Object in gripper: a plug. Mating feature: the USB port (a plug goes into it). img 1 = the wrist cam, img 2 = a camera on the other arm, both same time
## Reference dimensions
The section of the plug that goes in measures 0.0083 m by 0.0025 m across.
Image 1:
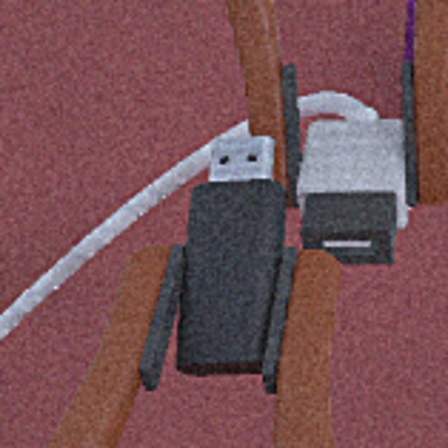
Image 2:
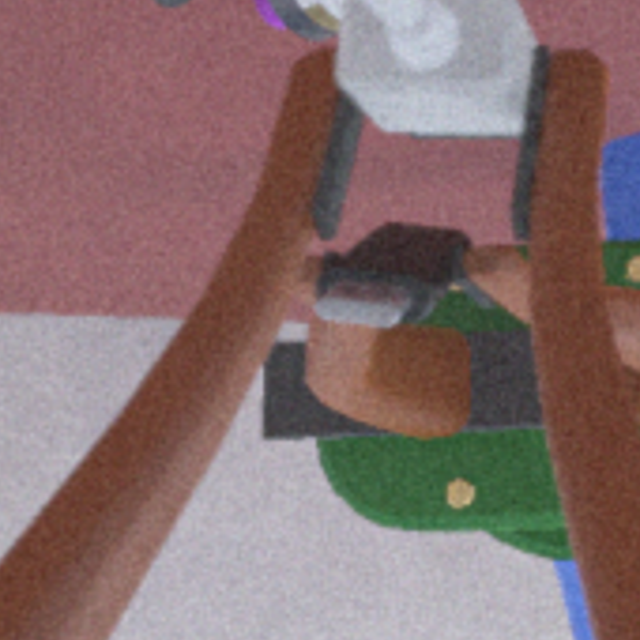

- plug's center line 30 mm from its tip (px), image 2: [420, 248]
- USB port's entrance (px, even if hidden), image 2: [474, 106]
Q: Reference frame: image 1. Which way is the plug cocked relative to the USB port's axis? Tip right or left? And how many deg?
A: left, 6 deg
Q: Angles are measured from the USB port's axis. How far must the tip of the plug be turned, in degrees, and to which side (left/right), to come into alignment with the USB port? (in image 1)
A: 6 degrees, right
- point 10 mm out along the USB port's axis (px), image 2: [490, 130]
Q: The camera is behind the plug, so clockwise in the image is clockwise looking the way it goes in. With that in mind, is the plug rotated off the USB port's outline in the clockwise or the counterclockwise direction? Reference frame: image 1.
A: It's rotated off in the counterclockwise direction.
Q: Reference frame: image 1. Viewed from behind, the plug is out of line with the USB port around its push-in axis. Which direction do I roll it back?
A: Clockwise
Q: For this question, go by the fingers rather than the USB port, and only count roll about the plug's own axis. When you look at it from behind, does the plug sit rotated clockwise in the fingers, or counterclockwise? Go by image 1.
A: counterclockwise
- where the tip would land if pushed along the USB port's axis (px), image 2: [352, 310]
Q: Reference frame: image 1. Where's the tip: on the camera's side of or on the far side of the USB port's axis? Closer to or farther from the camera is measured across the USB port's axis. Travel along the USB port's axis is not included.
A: camera's side
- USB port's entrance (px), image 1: [347, 248]
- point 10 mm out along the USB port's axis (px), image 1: [340, 299]
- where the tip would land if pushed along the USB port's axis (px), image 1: [245, 135]
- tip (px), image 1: [243, 141]
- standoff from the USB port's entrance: 1 mm
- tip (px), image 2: [355, 311]
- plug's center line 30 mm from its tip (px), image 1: [225, 359]
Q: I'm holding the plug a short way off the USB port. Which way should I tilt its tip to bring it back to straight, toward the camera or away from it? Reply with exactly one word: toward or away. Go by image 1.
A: away
